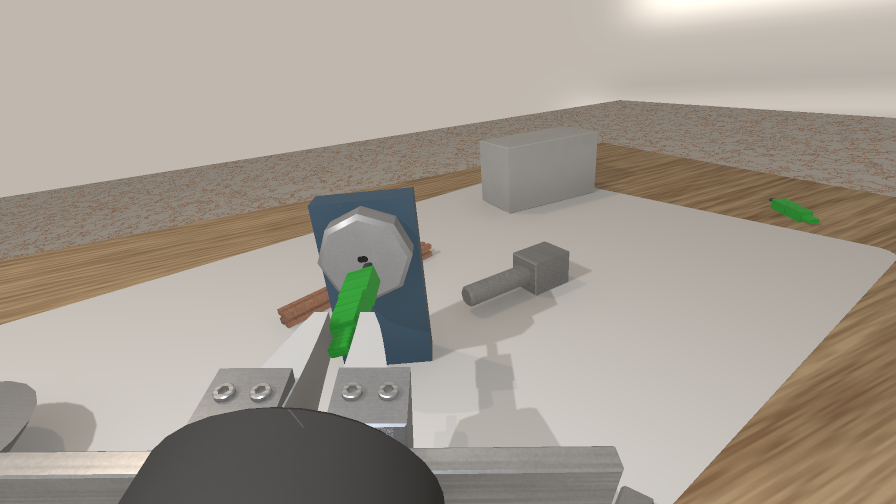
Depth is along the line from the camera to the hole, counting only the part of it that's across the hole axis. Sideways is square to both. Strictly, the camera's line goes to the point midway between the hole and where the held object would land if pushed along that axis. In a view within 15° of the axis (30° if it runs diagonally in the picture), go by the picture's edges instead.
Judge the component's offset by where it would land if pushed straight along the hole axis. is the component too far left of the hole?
no
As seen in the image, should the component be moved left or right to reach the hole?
Left
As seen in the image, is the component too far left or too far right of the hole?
Too far right
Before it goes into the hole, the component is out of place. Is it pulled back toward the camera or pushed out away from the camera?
Pulled back
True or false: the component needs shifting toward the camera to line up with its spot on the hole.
False
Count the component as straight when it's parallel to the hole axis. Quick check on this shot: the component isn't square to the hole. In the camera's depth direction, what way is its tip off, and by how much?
Toward the camera, 3°
